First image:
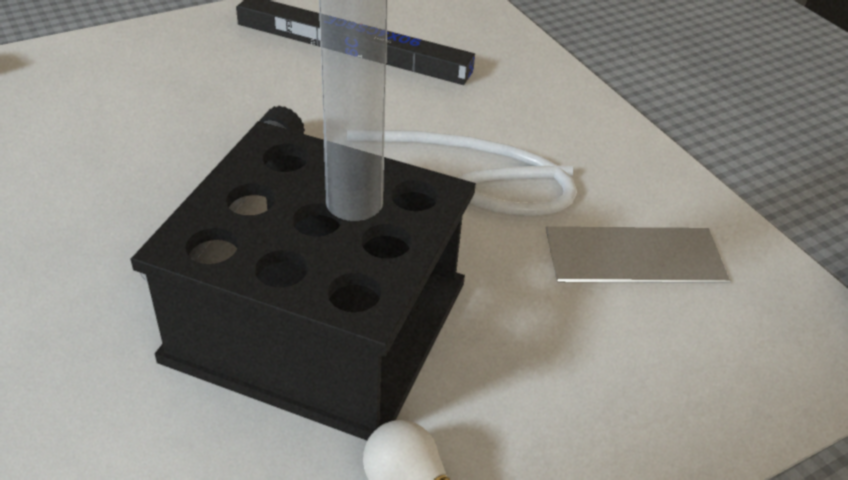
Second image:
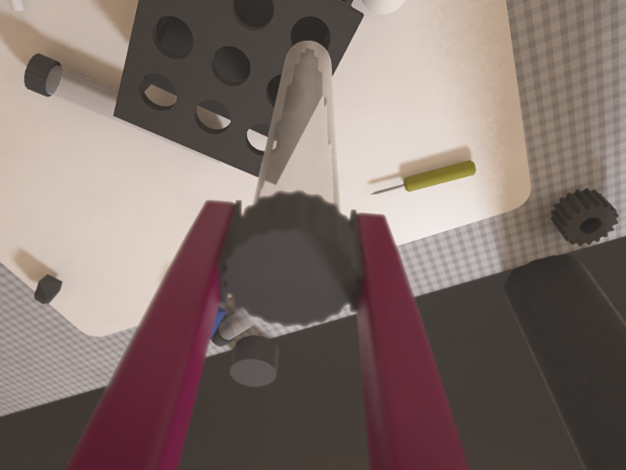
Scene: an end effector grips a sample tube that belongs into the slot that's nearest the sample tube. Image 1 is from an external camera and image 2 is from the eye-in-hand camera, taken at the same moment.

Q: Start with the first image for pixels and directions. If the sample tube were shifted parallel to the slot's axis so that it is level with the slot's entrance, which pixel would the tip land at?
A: (355, 291)
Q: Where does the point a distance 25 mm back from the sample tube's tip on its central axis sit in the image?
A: (354, 141)
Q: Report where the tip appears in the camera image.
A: (354, 203)
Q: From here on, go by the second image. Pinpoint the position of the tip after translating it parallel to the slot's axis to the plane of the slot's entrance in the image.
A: (309, 37)
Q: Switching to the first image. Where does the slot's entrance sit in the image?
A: (354, 292)
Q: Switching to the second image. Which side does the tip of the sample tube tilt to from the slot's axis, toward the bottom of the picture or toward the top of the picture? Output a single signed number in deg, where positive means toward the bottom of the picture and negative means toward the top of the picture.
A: 0
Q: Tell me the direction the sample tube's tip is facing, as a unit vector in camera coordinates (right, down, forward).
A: [0.01, -0.62, 0.79]
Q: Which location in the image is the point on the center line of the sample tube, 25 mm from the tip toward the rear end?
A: (306, 86)
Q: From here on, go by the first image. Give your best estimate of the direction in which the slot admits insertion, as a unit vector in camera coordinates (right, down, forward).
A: [-0.05, 0.72, 0.69]
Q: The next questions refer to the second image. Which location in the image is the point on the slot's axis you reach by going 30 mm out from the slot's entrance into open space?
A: (309, 57)
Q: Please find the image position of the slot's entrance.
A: (310, 38)
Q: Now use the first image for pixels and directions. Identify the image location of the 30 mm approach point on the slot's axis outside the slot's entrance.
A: (353, 230)
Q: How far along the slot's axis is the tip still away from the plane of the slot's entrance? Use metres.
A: 0.0412 m
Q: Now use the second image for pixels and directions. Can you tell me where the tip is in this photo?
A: (308, 64)
